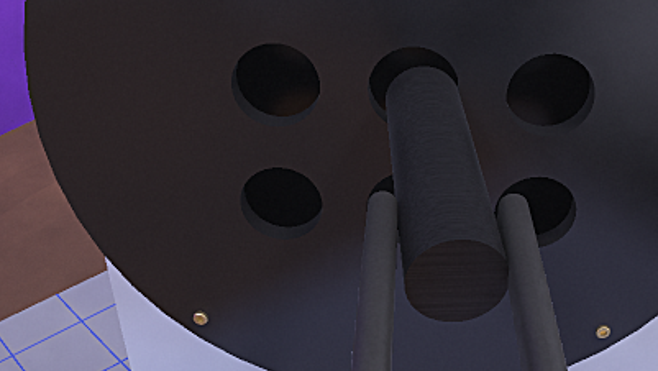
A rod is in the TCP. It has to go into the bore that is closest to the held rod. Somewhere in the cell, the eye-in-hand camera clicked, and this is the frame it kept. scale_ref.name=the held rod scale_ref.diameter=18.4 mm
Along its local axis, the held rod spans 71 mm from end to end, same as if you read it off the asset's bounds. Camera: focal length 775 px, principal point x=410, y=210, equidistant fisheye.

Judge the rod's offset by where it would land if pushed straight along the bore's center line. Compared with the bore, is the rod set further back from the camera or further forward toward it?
Further back
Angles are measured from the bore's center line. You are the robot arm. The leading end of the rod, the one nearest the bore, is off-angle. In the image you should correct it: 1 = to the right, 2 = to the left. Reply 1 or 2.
1
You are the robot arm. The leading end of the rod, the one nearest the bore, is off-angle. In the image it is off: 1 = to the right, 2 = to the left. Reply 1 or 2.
2
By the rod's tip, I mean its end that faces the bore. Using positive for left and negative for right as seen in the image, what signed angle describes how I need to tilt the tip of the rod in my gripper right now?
-5°
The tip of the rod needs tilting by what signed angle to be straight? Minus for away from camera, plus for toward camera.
-3°
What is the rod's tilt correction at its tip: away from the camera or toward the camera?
The tip needs 3° away from the camera.
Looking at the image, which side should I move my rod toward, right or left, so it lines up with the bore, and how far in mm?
Left, 2 mm
